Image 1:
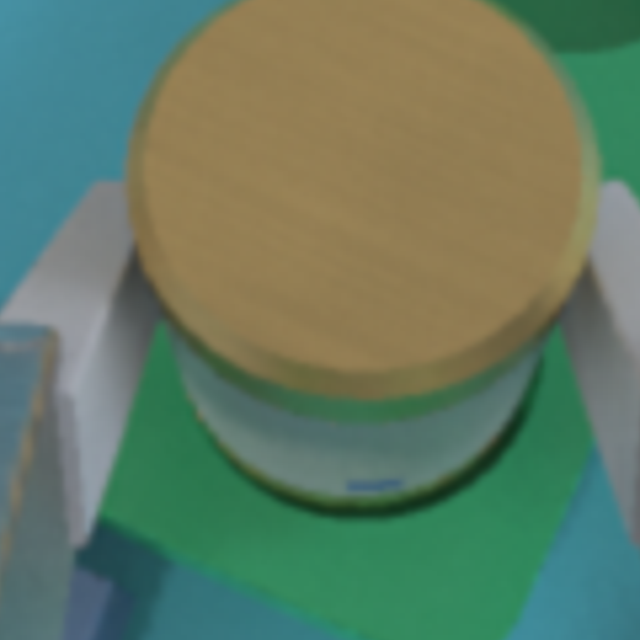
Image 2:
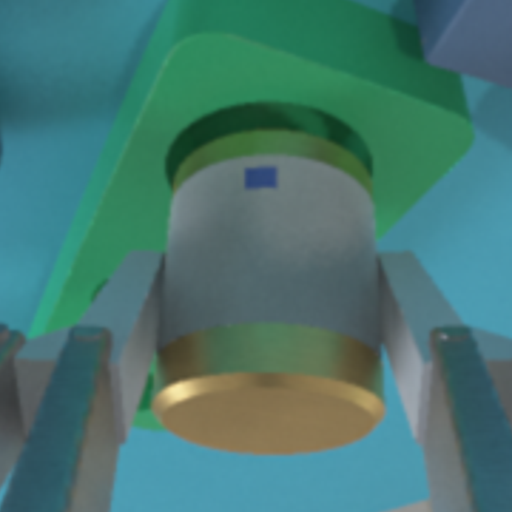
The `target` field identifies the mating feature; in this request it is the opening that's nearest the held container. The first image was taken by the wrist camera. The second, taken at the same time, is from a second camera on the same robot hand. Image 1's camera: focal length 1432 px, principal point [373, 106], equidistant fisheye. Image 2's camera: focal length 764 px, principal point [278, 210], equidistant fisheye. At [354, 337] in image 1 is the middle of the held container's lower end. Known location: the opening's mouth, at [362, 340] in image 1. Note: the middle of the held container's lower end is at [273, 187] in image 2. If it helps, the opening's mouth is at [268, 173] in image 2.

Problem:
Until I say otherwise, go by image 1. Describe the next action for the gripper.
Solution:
It's lined up and straight, so guide it straight in.

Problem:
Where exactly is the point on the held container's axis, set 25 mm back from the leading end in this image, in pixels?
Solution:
[357, 270]

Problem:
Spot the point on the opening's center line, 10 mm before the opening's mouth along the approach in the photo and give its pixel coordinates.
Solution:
[362, 318]

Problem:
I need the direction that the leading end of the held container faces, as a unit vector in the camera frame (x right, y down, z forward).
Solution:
[-0.03, 0.44, 0.90]

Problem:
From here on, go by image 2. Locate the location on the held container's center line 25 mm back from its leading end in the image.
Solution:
[271, 286]

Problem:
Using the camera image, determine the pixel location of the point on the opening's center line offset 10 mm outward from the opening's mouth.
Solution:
[268, 209]

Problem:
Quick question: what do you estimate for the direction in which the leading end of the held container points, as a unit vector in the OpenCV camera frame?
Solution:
[0.01, -0.83, 0.56]

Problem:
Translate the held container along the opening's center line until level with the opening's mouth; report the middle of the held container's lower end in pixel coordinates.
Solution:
[273, 171]

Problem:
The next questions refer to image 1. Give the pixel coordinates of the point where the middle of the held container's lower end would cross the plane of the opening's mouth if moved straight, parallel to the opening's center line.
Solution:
[354, 347]

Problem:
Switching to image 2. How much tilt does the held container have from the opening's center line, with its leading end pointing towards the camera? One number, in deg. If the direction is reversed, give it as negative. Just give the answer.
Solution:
1
